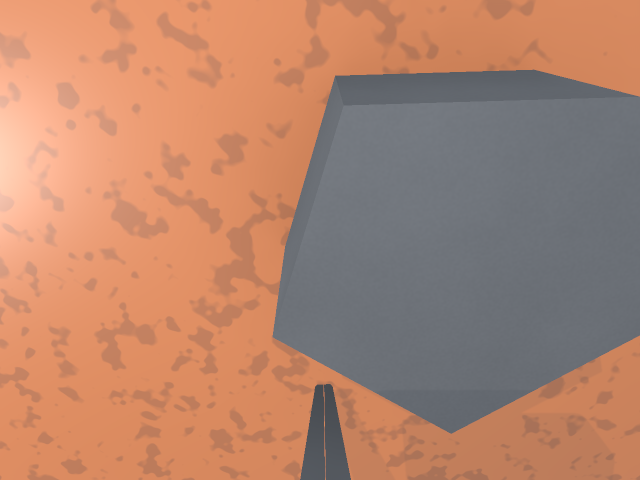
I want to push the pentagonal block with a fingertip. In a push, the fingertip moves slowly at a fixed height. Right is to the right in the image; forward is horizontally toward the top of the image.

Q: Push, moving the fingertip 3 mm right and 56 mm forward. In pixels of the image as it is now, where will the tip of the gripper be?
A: (336, 229)

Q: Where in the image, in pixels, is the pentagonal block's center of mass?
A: (444, 233)

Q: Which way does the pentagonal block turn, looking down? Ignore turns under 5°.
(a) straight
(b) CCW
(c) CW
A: c

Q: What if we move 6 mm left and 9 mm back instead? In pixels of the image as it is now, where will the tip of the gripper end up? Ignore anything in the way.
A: (304, 409)
